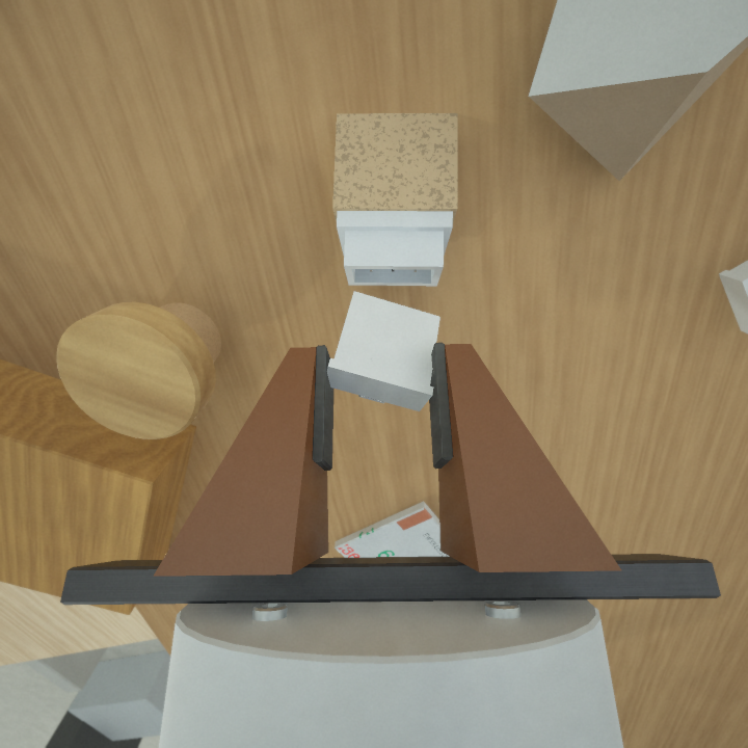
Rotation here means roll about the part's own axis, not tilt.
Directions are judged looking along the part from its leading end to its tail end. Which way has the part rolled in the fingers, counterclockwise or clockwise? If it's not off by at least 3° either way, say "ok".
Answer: Counterclockwise

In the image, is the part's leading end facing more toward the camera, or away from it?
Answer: Away

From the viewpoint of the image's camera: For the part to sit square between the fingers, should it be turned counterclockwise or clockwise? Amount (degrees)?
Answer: Counterclockwise, 13°

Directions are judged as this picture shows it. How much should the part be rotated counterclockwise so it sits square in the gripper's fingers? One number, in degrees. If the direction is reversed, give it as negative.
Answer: +13
